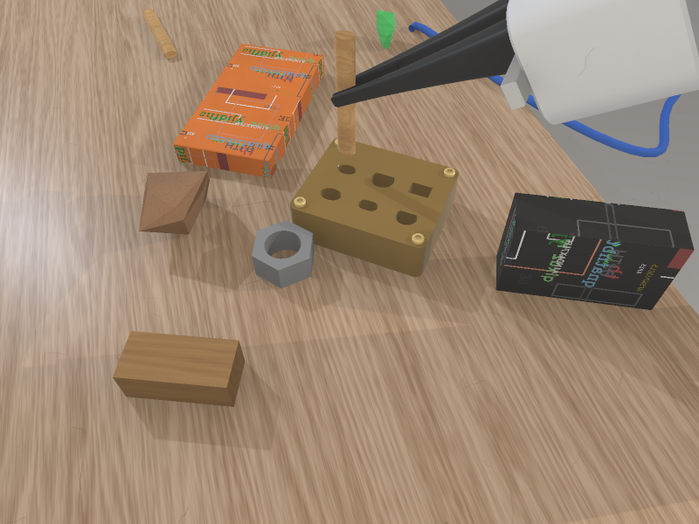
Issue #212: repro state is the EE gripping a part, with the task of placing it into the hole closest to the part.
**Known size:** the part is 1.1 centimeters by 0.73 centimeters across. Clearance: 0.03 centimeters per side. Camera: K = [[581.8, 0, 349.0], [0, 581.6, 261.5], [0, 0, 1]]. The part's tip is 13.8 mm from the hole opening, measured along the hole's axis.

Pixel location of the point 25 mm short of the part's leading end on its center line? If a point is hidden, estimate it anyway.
[346, 116]

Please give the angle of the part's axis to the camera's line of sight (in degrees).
50

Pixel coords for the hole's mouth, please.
[346, 168]

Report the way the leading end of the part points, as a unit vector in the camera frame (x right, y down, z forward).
[0.01, 0.63, 0.78]

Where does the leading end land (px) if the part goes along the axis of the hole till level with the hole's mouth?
[347, 168]

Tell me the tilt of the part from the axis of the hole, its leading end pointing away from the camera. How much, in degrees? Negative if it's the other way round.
0

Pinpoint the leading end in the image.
[346, 151]

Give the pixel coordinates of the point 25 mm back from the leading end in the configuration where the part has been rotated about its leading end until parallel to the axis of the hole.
[346, 116]

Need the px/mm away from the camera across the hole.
1.1

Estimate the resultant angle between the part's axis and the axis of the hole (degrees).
0
